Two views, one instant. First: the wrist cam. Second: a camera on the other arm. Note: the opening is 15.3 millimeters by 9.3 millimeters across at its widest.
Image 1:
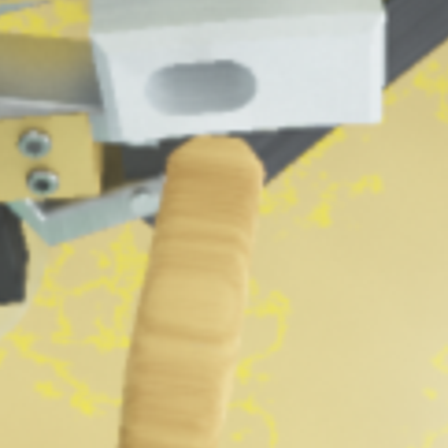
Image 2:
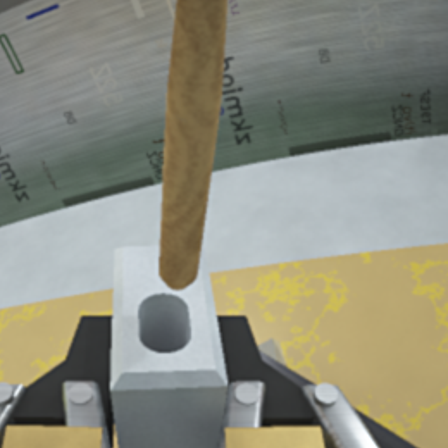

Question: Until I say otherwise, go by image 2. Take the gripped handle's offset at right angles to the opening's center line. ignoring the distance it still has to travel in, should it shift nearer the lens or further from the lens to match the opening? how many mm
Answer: nearer the lens, 2 mm
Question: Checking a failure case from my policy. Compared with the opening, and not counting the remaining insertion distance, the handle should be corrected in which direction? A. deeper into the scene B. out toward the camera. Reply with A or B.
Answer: B
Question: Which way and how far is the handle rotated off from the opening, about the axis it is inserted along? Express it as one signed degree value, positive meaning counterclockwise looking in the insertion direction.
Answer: -6.5°
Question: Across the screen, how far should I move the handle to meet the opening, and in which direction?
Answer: 2 mm to the left
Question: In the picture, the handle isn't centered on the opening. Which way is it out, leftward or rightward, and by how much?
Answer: Rightward, 2 mm
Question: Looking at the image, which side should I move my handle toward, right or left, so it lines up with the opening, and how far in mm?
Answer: Left, 2 mm
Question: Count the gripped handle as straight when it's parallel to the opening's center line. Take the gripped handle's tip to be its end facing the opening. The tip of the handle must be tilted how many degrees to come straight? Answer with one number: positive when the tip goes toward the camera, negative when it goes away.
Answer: +10.3°
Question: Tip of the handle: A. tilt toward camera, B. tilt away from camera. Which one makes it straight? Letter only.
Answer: A
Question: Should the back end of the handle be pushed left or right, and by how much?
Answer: Left, 2.5°
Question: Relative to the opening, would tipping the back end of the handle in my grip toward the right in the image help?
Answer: No
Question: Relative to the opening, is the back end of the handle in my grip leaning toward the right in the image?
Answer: Yes
